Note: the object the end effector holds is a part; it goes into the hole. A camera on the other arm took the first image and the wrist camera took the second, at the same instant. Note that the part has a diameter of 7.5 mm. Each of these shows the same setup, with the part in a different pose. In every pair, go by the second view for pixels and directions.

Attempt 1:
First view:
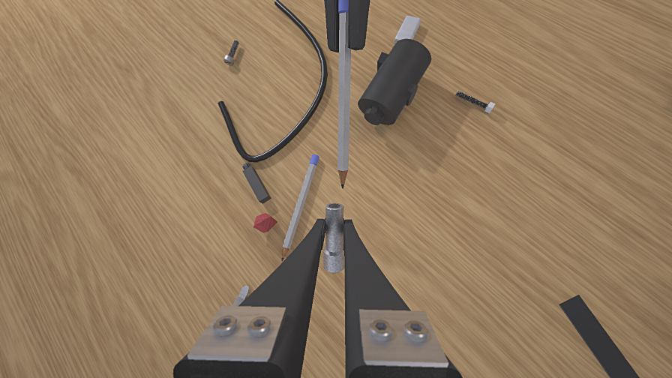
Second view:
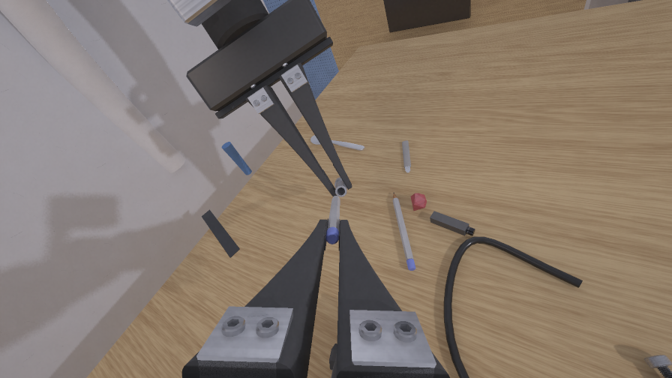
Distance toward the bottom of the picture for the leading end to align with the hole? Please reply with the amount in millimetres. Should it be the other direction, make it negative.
-2
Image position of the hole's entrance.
[341, 191]
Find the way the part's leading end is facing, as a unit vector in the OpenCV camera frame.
[0.02, -0.21, 0.98]

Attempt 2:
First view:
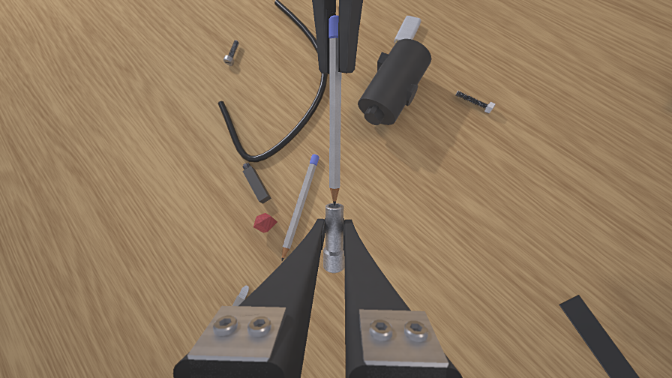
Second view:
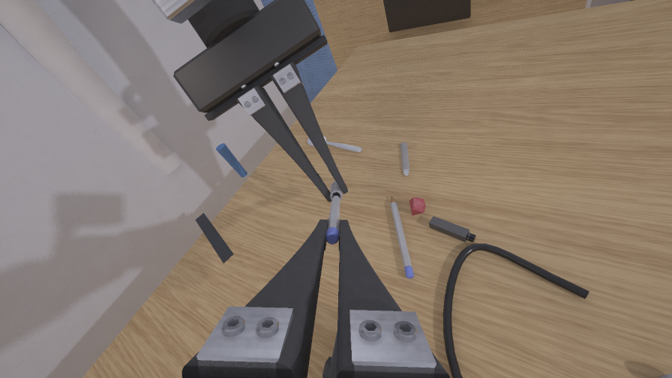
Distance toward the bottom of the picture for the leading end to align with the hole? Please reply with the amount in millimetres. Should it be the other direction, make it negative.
0
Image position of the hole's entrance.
[336, 196]
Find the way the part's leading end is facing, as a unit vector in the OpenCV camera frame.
[0.02, -0.21, 0.98]
